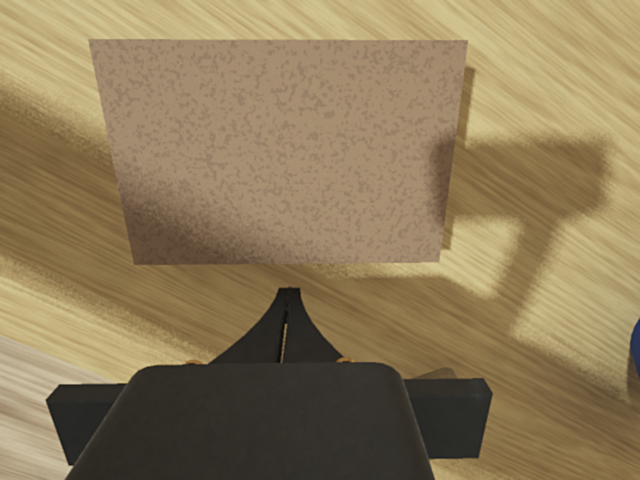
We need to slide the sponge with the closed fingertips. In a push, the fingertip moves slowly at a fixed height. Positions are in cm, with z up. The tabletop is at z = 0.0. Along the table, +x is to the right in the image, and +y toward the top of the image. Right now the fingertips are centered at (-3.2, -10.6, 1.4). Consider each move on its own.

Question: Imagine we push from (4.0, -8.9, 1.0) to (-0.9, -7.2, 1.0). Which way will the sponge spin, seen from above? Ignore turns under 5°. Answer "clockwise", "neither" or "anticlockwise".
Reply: clockwise

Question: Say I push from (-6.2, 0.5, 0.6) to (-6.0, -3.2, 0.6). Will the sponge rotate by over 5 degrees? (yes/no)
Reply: yes

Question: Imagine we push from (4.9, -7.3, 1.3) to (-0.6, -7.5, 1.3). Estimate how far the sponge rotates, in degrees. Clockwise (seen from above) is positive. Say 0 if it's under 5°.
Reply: 13

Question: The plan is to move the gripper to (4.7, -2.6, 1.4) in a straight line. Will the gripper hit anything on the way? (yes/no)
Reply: yes

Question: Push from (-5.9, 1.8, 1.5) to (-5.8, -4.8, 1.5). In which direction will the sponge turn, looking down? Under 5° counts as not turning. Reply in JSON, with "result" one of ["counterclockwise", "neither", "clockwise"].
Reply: {"result": "counterclockwise"}

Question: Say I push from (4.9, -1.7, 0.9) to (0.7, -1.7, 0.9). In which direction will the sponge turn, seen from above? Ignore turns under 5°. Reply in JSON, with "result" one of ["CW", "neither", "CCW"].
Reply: {"result": "CCW"}

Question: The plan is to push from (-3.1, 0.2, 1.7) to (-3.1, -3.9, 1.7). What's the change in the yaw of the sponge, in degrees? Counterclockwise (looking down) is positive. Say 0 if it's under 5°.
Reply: 0
